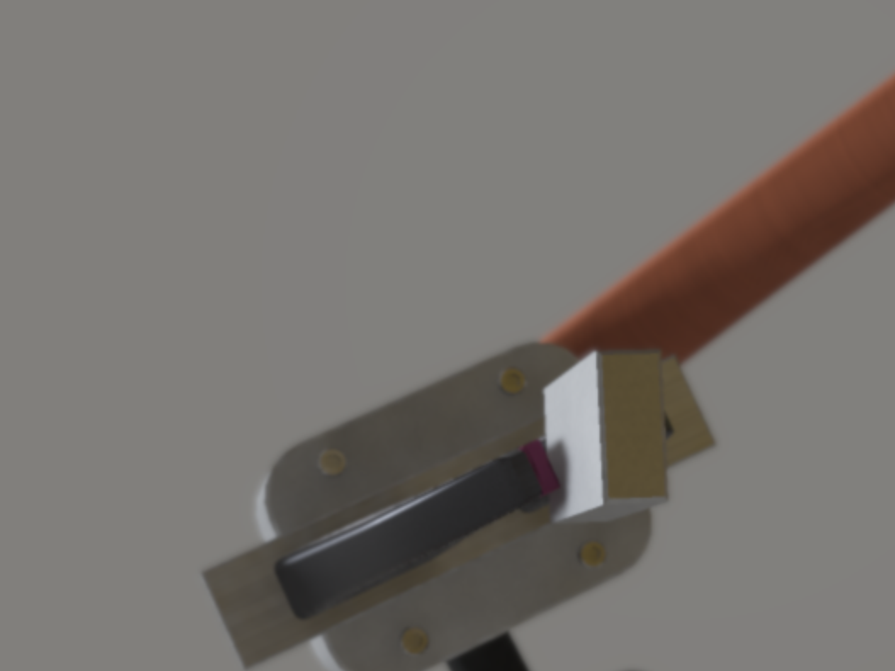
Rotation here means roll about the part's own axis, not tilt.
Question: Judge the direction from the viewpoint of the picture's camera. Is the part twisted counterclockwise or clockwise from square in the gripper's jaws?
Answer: Clockwise
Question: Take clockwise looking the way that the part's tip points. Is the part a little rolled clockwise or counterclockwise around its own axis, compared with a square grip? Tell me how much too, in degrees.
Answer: 23 degrees counterclockwise
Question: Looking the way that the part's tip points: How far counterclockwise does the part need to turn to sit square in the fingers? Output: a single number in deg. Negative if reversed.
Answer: -23
